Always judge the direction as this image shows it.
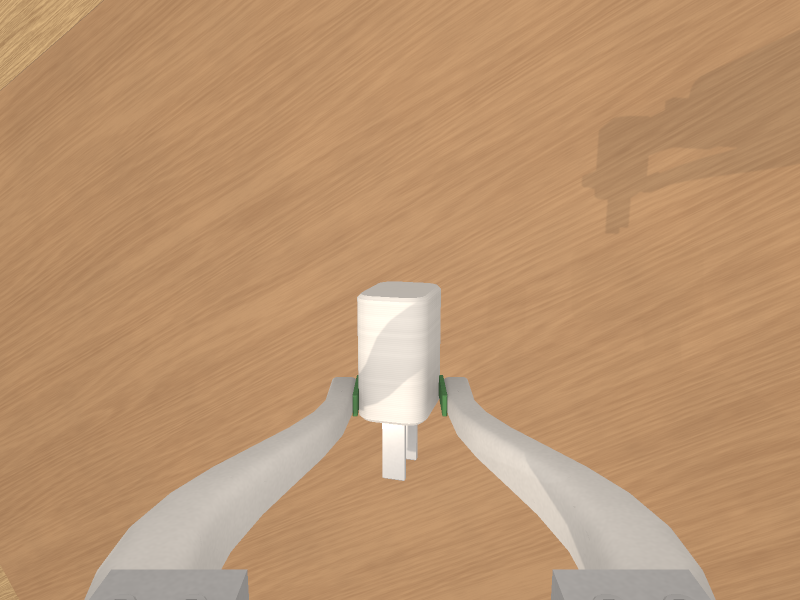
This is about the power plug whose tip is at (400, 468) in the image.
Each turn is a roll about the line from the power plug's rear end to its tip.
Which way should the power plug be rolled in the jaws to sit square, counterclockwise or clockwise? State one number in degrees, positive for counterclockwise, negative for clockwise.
16

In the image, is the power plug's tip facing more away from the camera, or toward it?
away

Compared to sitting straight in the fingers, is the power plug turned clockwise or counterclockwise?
clockwise
